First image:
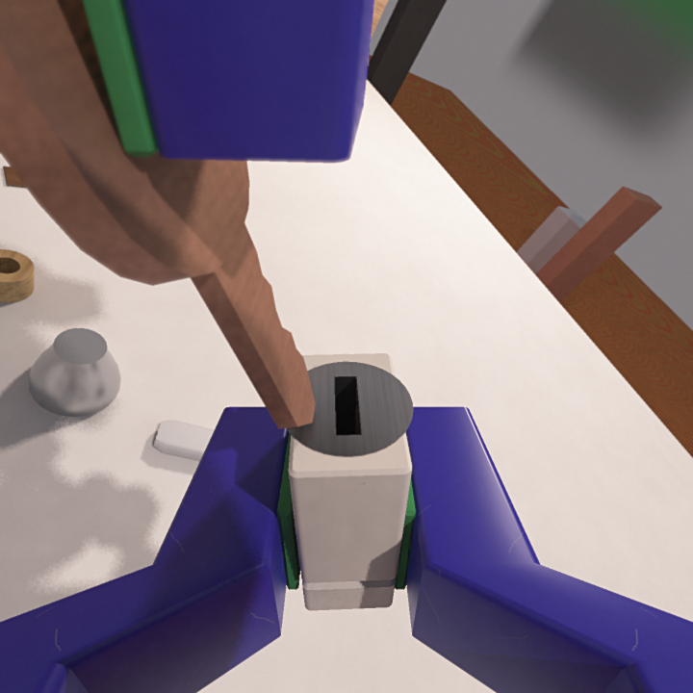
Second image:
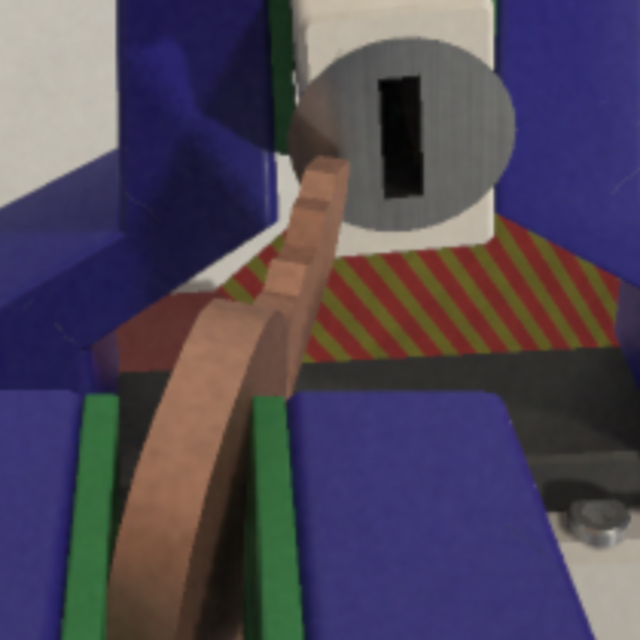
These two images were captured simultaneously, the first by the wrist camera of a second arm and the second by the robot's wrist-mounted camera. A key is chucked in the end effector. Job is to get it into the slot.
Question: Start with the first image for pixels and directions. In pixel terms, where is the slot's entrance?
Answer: (347, 404)

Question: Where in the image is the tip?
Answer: (305, 414)

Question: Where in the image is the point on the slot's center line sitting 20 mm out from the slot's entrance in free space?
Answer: (347, 227)

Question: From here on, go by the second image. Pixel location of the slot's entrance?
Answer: (401, 138)

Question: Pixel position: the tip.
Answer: (333, 173)

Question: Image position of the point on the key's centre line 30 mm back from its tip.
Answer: (209, 538)

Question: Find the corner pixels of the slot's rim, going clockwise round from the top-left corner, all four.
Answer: (377, 78), (420, 74), (423, 195), (383, 199)

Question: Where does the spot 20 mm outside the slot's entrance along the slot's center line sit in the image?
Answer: (448, 342)

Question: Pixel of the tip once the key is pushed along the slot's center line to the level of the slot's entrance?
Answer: (332, 169)

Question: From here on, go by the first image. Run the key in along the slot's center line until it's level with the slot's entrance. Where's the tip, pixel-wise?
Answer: (305, 417)

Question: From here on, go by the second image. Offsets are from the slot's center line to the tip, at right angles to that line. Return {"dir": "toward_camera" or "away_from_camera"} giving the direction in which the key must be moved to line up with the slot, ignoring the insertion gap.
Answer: {"dir": "toward_camera"}

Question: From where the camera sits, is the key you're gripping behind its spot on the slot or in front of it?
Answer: Behind

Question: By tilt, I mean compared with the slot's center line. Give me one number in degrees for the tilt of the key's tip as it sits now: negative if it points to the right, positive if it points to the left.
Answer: -16°

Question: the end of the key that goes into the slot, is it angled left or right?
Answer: right

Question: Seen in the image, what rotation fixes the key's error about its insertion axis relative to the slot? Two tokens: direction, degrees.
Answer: anticlockwise 7

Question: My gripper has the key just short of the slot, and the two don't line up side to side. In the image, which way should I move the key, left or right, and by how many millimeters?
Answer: Right, 4.6 mm

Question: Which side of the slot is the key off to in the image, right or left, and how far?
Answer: Left, 4.6 mm

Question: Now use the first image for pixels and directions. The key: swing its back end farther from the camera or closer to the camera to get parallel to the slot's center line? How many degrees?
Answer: farther, 2°

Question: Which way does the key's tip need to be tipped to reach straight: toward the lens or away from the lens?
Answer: Toward the lens, by 2°.

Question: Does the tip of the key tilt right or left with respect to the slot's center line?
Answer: right

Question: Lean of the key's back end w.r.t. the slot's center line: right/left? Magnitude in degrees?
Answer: left, 16°
